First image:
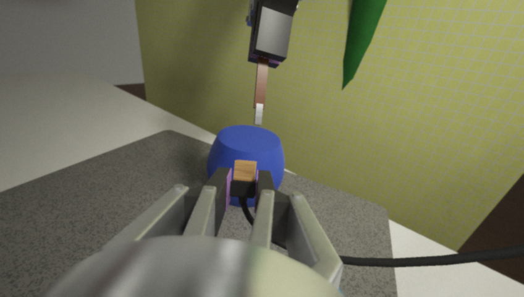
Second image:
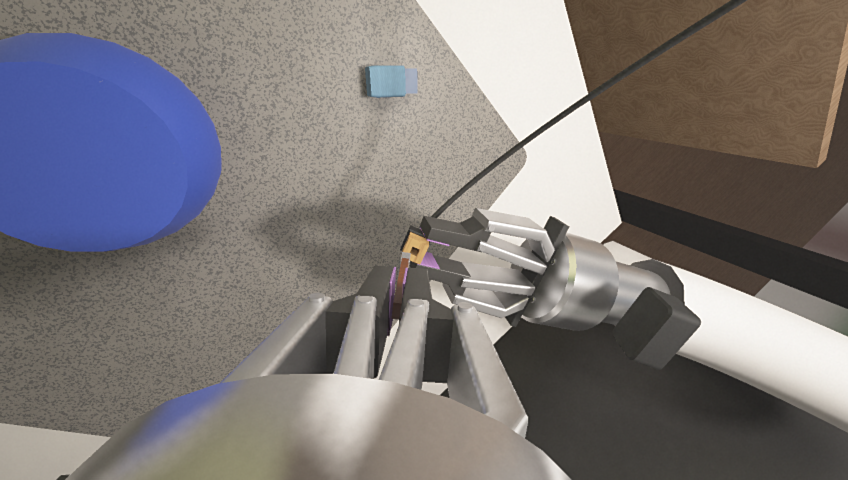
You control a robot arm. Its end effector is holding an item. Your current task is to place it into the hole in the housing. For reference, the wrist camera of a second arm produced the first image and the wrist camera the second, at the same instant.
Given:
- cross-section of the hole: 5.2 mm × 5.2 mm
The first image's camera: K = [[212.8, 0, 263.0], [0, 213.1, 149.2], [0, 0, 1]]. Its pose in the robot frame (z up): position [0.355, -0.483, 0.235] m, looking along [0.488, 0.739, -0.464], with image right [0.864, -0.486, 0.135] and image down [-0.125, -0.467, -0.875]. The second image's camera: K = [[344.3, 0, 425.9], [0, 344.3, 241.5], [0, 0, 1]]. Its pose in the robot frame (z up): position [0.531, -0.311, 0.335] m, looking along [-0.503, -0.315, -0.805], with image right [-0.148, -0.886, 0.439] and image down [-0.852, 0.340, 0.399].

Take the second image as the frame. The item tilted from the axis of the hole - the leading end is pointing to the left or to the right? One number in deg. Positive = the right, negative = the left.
-1

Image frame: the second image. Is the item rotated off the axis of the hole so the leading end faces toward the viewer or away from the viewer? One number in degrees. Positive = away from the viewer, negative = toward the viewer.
0

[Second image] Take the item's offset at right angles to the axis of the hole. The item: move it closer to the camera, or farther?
Farther

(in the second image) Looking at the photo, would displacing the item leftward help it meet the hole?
No

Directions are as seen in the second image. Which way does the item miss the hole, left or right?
left

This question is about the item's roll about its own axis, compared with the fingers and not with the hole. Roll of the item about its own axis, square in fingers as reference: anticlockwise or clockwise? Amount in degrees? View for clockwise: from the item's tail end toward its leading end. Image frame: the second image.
Unclear from this view: somewhere between 25° clockwise and 9° anticlockwise. A closer look or another angle would help.

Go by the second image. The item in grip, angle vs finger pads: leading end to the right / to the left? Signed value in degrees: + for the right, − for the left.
-1

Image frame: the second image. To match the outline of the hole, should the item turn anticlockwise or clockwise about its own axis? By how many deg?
Unclear from this view: probably between 20° clockwise and 14° anticlockwise. A closer look or another angle would help.

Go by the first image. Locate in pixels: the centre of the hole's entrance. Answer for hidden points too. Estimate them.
(246, 160)

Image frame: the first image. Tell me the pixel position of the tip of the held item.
(257, 124)

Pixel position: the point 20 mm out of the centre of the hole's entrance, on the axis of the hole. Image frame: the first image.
(248, 132)

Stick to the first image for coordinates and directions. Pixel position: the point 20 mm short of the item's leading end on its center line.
(259, 97)

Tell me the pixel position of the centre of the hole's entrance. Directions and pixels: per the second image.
(414, 251)

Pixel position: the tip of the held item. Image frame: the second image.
(406, 256)

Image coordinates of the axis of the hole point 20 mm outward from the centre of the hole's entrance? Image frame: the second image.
(412, 263)

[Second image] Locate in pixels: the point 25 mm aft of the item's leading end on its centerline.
(402, 274)

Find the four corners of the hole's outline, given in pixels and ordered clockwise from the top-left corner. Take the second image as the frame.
(412, 246), (420, 249), (416, 256), (409, 253)

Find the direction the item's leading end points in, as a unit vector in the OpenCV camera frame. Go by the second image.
[0.01, -0.33, 0.94]

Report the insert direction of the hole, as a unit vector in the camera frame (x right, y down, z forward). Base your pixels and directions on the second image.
[0.03, -0.32, 0.95]

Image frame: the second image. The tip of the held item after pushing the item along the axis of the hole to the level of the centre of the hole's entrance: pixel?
(409, 241)

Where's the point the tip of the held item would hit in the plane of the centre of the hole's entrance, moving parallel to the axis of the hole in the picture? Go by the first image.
(254, 161)
